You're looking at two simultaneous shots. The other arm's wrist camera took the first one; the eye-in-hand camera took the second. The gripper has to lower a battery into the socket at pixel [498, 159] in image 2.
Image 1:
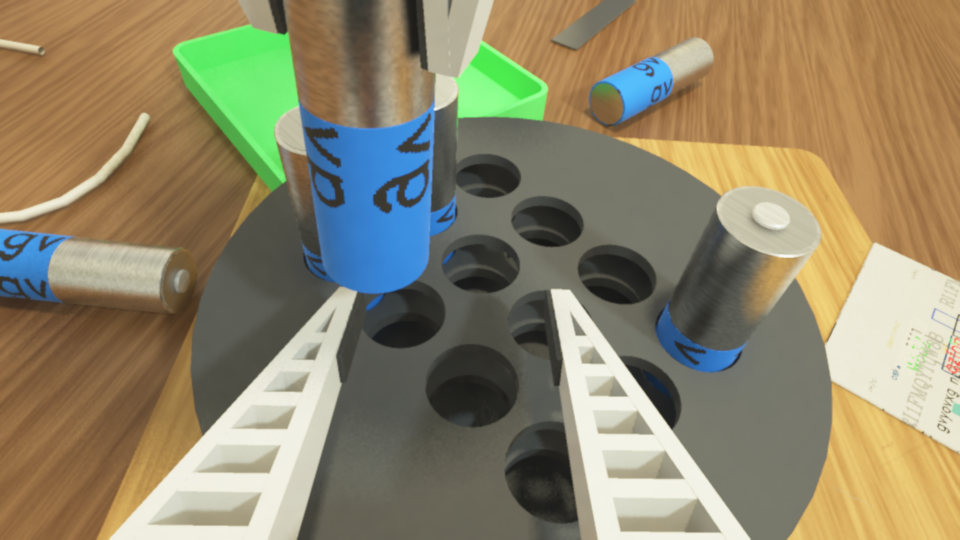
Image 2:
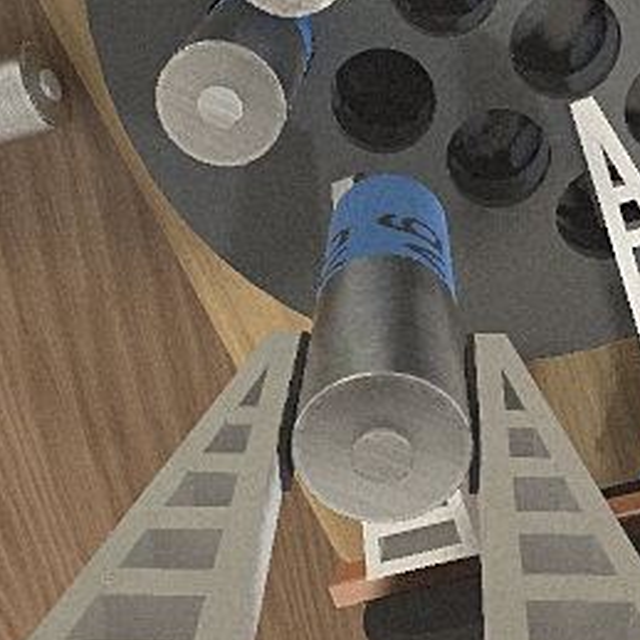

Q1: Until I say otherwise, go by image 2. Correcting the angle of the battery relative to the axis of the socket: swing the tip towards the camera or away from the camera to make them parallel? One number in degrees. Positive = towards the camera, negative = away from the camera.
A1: 3
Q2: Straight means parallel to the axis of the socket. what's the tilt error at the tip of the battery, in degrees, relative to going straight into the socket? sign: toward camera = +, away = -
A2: -3°
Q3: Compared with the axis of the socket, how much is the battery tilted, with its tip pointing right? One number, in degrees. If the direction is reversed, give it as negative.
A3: -1
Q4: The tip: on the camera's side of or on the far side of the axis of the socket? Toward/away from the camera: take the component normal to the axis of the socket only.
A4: camera's side
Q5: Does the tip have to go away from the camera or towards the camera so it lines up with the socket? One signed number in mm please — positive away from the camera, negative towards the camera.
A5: 1.8
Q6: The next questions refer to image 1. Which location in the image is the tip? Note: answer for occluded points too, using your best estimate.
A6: (376, 255)
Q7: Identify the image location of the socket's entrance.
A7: (472, 383)
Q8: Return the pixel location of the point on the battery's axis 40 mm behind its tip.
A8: (366, 67)
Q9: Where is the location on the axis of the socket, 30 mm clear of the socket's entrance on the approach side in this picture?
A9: (478, 307)
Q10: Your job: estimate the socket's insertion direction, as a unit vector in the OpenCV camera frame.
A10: [-0.06, 0.66, 0.75]
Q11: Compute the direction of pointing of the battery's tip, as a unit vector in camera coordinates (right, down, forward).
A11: [-0.09, 0.69, 0.72]
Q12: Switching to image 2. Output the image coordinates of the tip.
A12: (388, 229)
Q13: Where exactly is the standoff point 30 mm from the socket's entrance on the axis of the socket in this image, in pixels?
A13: (509, 217)
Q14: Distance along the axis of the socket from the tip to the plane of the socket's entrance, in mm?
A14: 35.4 mm
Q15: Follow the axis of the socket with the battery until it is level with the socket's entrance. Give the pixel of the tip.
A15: (393, 159)
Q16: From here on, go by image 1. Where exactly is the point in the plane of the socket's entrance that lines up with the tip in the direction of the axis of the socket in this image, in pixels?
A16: (387, 351)
